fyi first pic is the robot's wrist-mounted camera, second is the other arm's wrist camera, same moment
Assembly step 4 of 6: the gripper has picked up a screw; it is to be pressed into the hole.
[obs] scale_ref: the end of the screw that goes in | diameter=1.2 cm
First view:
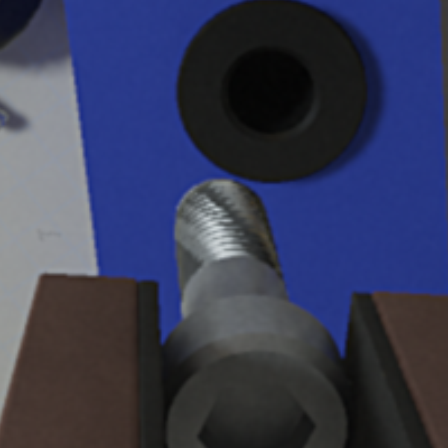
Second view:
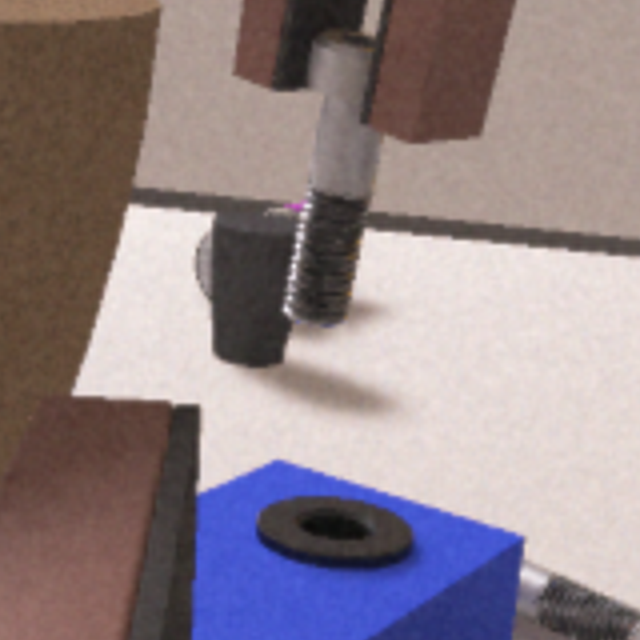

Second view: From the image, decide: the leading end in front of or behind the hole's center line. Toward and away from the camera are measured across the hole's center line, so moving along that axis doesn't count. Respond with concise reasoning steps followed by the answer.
The second view: leading end at (315, 315), hole at (335, 524)
The first view: leading end at (220, 220), hole at (270, 94)
Let g be the gap along the axis, d the offset away from the second view's camera, and s the offset to the right in the second view
s ≈ -7.9 mm
In the second view it looks 36.1 mm out along the axis: 0.93 g + 0.37 d = 36.1
In the first view it looks 16.2 mm out along the axis: 0.27 g - 0.77 d - 0.58 s = 16.2
Solving: g = 39.3 mm, d = -1.3 mm
Final answer: in front
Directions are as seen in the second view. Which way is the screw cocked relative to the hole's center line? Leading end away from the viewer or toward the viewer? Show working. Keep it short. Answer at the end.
If it were straight, the screw would be seen about 75° from end-on
It's seen about 70° from end-on
Its rear end leans 75 - 70 = 5° toward the viewer, so its leading end points away from the viewer
Final answer: away
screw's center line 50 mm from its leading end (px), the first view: (256, 429)
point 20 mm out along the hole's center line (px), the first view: (268, 132)
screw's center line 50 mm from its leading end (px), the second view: (368, 44)
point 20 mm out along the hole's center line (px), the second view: (347, 421)
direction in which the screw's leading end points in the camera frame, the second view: [-0.18, 0.94, 0.29]
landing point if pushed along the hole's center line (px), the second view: (293, 522)
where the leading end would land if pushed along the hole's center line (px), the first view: (233, 129)
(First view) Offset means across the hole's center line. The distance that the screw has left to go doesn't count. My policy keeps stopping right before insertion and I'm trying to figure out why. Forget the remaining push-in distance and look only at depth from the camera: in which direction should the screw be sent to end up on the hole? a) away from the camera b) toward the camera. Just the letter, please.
b
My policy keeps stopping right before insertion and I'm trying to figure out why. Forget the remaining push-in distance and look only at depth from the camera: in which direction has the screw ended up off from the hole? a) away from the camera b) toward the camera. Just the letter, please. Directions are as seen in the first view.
a
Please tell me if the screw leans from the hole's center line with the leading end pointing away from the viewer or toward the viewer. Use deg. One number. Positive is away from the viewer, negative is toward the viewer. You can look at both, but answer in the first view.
-1
